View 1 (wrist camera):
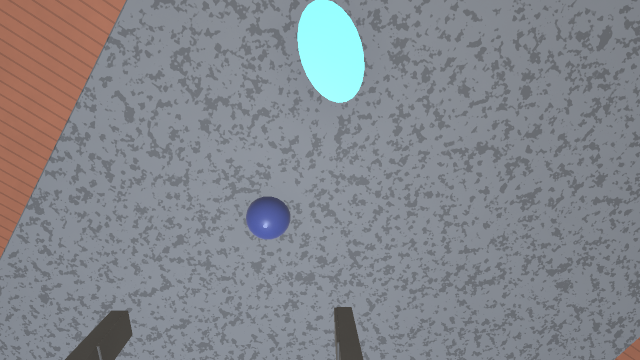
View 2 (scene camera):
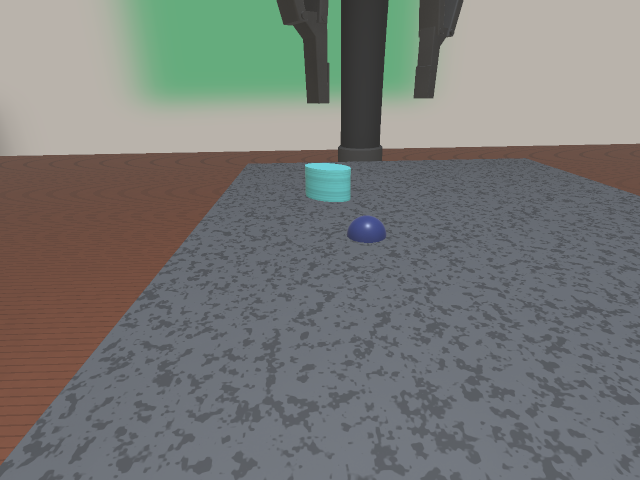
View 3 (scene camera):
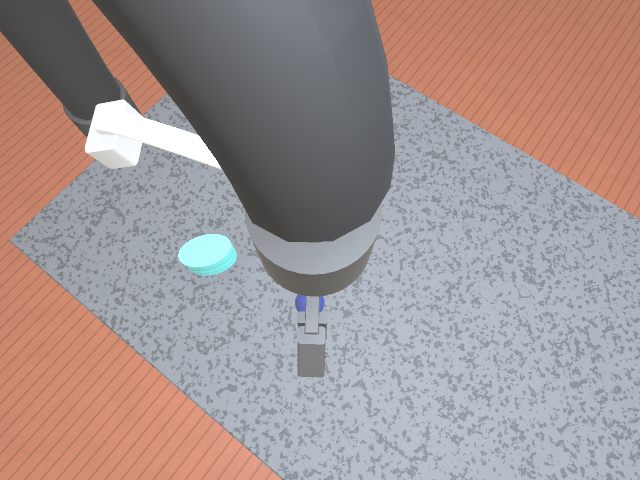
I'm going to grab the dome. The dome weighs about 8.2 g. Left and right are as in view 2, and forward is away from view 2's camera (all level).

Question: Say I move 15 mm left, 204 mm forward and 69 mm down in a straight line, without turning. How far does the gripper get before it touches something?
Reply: All the way
